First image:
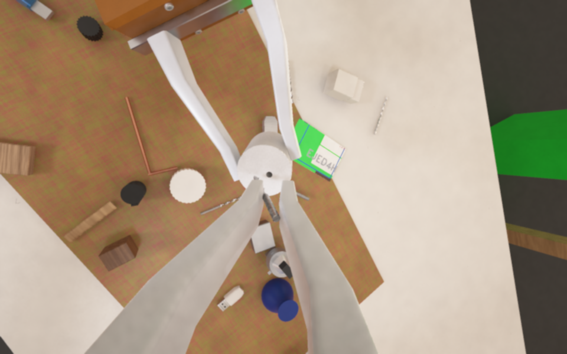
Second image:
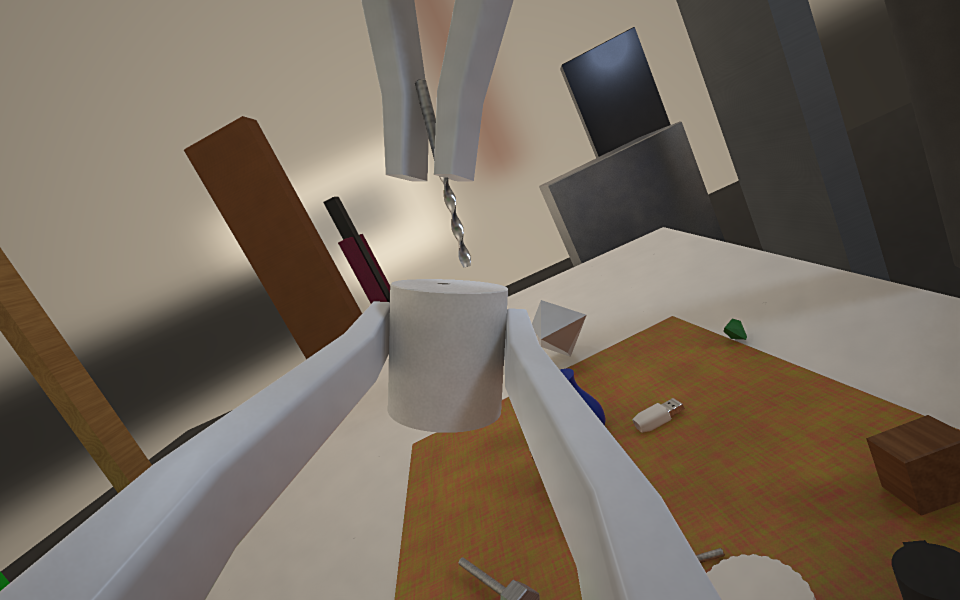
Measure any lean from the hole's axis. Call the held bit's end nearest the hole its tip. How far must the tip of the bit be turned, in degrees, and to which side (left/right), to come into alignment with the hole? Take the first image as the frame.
16 degrees, right

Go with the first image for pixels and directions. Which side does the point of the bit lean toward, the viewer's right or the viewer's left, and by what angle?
The viewer's left, 16°

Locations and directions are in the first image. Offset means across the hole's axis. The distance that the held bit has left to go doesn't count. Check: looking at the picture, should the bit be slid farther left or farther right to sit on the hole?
Farther right

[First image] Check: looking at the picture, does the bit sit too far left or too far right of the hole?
Too far left

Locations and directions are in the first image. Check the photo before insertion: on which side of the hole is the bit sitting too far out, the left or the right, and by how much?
The left, 7 mm

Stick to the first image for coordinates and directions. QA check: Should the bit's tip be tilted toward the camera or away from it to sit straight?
The tip should be tilted 8° toward the camera.
